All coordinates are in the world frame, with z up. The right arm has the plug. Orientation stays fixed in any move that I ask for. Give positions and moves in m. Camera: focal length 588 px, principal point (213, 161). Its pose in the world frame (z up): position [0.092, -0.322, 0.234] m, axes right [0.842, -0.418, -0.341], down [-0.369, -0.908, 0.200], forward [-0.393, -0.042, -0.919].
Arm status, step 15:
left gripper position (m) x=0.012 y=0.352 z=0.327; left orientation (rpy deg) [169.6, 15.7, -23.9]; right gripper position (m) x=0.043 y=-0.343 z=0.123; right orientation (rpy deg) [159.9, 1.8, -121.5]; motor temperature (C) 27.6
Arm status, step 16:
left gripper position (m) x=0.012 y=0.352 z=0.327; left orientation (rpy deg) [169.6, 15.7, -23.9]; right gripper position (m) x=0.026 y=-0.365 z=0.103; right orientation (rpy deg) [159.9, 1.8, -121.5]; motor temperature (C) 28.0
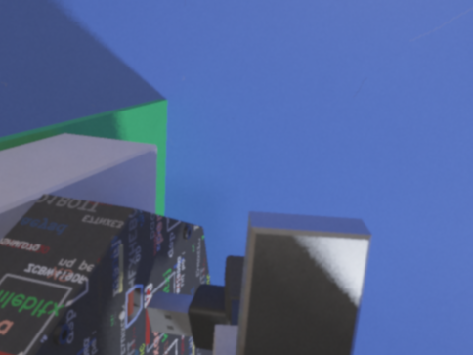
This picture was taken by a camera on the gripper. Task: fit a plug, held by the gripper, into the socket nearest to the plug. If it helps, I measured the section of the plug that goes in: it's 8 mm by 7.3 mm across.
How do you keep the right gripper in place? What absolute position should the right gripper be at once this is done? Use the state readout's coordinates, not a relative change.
x=0.026 y=-0.365 z=0.103
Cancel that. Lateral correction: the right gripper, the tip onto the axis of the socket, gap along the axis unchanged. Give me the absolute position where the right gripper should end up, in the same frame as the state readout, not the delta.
x=0.026 y=-0.365 z=0.103
